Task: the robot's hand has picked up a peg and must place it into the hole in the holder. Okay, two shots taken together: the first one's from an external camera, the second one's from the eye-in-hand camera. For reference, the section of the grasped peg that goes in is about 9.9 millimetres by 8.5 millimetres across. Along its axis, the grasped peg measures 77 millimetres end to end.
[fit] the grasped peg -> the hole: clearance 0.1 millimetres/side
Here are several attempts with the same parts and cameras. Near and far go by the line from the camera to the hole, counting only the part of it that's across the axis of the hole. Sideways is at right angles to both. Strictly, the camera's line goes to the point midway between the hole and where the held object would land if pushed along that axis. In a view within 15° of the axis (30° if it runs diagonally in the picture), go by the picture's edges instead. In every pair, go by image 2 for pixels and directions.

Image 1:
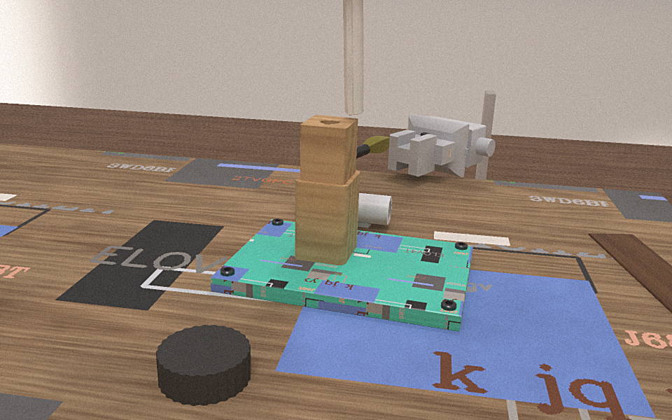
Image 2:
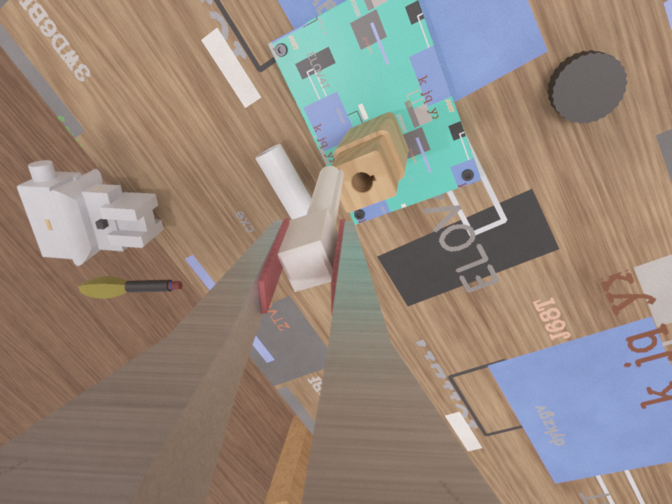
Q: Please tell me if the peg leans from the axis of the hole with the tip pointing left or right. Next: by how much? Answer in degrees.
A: Left, 5°

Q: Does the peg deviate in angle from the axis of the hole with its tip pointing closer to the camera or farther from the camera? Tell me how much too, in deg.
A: Farther, 4°

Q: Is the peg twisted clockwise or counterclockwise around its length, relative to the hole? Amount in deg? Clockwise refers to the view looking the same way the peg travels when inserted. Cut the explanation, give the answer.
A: Clockwise, 5°
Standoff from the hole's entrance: 3.1 mm

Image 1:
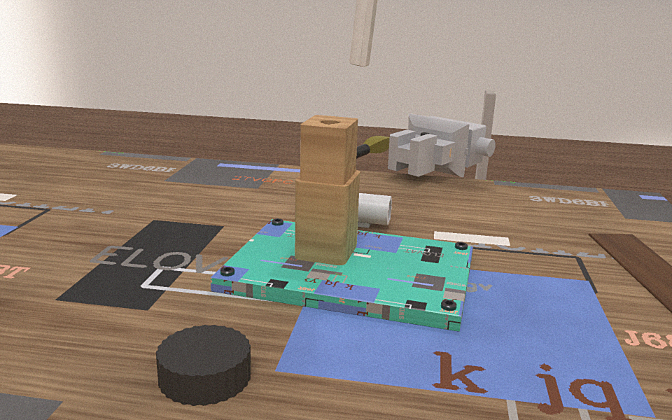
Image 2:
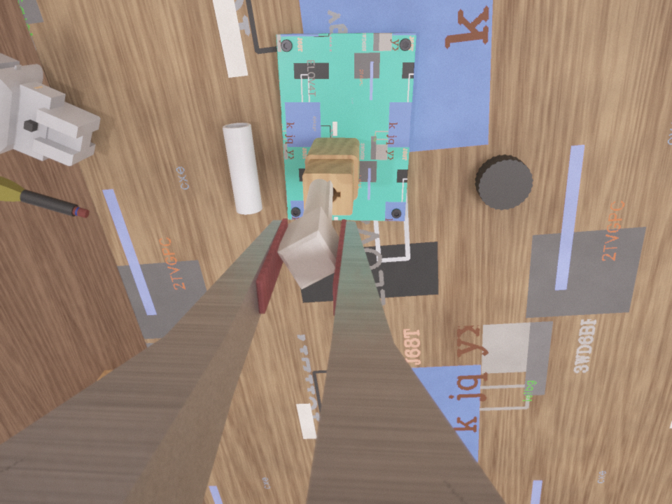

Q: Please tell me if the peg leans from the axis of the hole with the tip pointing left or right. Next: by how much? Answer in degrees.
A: Left, 2°

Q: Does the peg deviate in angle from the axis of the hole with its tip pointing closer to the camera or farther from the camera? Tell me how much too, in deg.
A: Farther, 6°

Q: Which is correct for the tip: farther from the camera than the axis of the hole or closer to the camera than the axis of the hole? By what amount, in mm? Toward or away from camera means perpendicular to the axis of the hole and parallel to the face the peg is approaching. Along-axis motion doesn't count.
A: Closer, 11.1 mm

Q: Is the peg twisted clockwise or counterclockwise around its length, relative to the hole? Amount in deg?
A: Counterclockwise, 29°
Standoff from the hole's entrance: 25.4 mm
